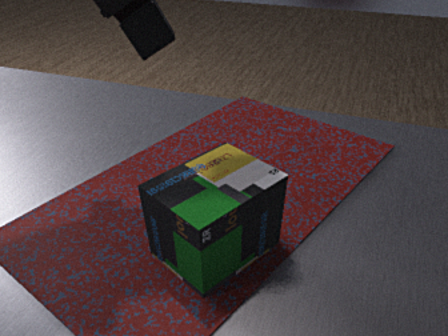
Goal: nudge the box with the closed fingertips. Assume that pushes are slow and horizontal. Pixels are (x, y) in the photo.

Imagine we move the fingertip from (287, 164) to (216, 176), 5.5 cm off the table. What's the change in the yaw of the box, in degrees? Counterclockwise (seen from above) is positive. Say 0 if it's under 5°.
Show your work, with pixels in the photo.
In the photo, it goes mostly left.
The center of mass is at (215, 216). Projected to the push's height, it's at (214, 195).
The push's line passes above the center of mass.
Pushing left, above the center of mass, turns it counterclockwise.
Answer: 32
